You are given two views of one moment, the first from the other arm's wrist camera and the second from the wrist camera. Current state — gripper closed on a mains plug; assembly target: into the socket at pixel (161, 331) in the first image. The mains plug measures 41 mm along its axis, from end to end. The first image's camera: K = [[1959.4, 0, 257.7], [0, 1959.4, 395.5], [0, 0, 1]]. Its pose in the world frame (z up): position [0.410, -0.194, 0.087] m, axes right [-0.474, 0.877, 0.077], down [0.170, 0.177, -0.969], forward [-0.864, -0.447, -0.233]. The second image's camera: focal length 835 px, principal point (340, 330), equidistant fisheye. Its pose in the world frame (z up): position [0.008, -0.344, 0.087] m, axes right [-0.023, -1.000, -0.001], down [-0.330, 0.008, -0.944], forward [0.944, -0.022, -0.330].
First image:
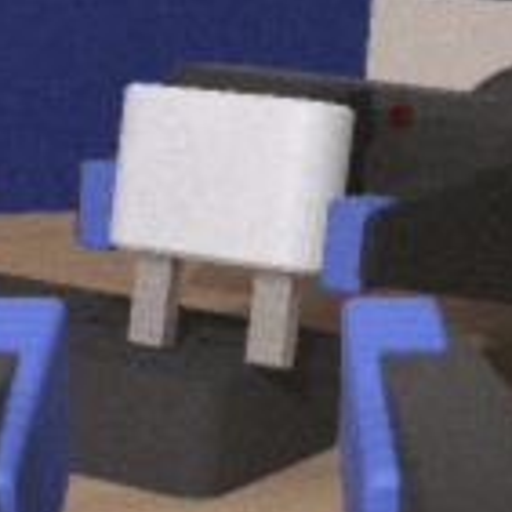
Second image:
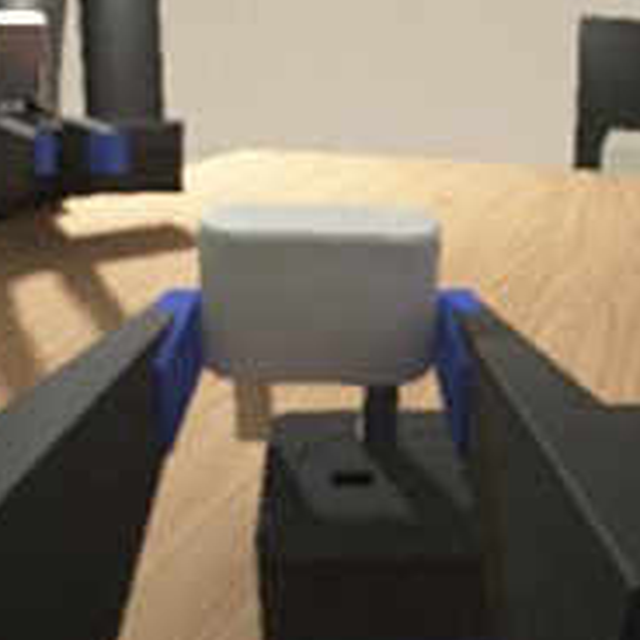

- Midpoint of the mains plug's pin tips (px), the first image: (208, 356)
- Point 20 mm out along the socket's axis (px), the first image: (169, 214)
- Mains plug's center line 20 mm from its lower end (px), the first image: (223, 231)
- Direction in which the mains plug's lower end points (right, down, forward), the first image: [-0.12, 0.99, 0.11]
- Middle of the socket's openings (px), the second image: (418, 477)
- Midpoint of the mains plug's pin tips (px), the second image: (316, 439)
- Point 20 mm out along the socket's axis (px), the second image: (423, 365)
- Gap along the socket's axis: 0.7 mm
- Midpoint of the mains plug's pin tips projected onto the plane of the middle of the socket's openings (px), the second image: (316, 442)
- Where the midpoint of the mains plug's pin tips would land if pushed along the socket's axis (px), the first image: (208, 360)
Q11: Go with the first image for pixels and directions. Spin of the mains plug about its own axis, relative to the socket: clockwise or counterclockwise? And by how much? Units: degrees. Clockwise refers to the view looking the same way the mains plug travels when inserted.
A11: 1° clockwise
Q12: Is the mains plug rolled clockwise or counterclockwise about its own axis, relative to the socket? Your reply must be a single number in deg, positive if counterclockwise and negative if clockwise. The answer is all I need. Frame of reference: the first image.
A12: -1
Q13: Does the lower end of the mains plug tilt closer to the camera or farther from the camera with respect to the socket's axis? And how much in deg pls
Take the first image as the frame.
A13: 7° closer
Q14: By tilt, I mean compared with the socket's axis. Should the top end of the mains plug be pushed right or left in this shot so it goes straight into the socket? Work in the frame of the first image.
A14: Left.
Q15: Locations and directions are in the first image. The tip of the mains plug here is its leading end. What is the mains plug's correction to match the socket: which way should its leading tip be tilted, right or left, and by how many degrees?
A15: Right, 3 degrees
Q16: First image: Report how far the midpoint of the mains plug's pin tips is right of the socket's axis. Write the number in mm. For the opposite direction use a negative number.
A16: 8.1
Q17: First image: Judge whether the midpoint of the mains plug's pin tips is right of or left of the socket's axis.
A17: Right
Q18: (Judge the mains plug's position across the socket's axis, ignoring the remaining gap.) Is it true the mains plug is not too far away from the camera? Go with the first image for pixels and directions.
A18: Yes
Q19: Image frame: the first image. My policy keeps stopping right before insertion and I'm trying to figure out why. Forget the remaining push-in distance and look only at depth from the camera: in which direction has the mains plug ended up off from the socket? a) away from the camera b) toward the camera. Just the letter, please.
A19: b
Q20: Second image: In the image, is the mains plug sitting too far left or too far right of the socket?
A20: Left
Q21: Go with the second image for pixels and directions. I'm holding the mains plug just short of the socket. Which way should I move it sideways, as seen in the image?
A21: Right.
